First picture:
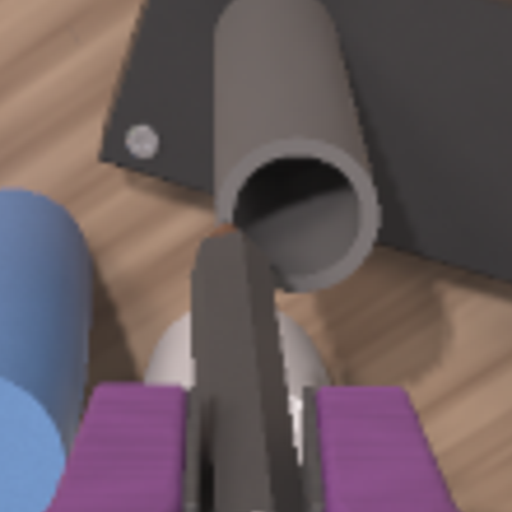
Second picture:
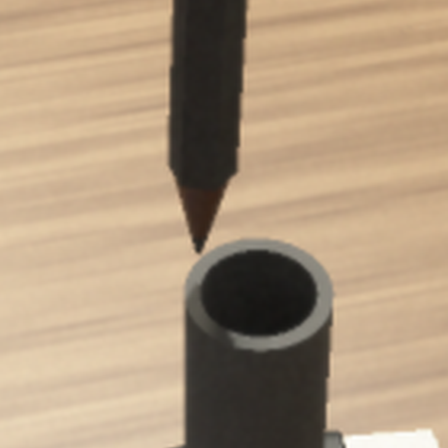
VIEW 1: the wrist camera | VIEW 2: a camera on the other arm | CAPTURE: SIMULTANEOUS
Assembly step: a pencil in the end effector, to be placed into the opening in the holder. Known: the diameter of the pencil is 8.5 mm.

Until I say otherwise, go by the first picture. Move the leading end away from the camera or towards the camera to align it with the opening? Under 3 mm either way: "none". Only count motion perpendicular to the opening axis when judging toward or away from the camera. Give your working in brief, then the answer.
The first picture: leading end at (225, 223), opening at (297, 216)
The second picture: leading end at (198, 251), opening at (258, 292)
Let g be the gap along the axis, d the offset away from the first picture's camera, and s the offset to the right in the first picture
s ≈ -8.0 mm
In the first picture it looks -0.1 mm out along the axis: 0.35 g + 0.94 d + 0.05 s = -0.1
In the second picture it looks 4.7 mm out along the axis: 0.67 g - 0.72 d - 0.18 s = 4.7
Solving: g = 3.7 mm, d = -1.1 mm
=> none

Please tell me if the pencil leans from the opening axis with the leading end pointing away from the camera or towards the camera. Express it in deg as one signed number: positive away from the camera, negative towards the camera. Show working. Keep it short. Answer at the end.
If it were straight, the pencil would be seen about 20° from end-on
It's seen about 19° from end-on
Its back end leans 20 - 19 = 1° towards the camera, so its leading end points away from the camera
=> +1

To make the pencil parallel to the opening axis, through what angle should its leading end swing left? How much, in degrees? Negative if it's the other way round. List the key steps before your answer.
Leading end at (225, 223)
50 mm back along its center line: (241, 411)
If it were straight, that would be at (231, 427)
The difference has a component of 11.9 px right
At about 11.63 px/mm, that's 11.9 / 11.63 = 1.0 mm
Its back end leans asin(1.0 / 50) = 1° that way, so its leading end points left
=> -1
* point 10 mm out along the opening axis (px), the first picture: (301, 248)
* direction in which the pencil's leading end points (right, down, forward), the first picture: [-0.02, -0.19, 0.98]
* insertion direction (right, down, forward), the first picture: [0.00, -0.22, 0.98]
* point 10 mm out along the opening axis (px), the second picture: (260, 235)
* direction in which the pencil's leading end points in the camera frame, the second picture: [-0.03, 0.77, 0.64]
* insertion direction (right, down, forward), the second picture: [0.00, 0.76, 0.65]
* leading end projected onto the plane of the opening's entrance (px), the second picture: (198, 272)
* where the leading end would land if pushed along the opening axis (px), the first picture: (225, 212)
